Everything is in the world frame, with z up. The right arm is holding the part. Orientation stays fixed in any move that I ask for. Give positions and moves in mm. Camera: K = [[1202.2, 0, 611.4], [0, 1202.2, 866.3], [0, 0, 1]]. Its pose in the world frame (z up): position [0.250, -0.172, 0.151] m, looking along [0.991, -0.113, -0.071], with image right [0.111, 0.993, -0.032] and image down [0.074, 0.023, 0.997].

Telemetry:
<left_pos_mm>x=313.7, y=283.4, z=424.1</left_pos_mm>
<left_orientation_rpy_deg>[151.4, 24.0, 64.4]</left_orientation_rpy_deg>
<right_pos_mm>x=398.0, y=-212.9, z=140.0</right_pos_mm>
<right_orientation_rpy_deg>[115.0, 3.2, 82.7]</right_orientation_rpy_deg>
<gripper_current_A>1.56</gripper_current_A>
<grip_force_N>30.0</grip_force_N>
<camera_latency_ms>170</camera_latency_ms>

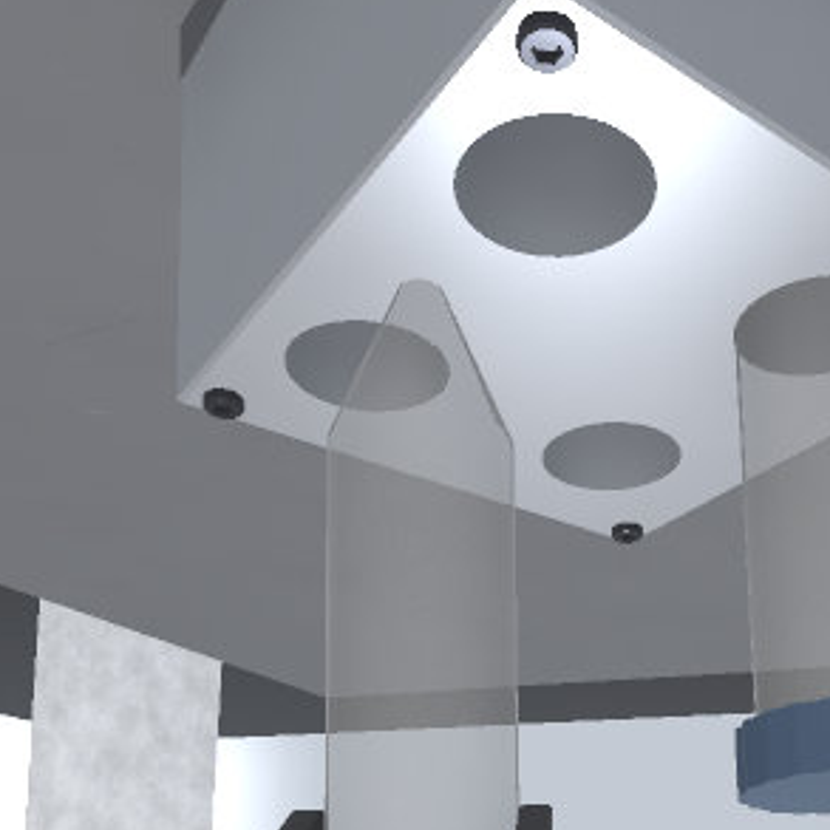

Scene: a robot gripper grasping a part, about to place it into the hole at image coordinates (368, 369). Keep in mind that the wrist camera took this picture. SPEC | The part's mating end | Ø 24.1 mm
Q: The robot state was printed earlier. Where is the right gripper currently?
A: x=398.0, y=-212.9, z=140.0
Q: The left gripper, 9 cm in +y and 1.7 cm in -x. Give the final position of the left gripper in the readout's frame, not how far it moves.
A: x=296.7, y=373.4, z=424.1
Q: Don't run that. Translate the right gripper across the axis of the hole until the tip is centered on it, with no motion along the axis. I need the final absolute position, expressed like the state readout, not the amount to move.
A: x=418.8, y=-226.7, z=142.5
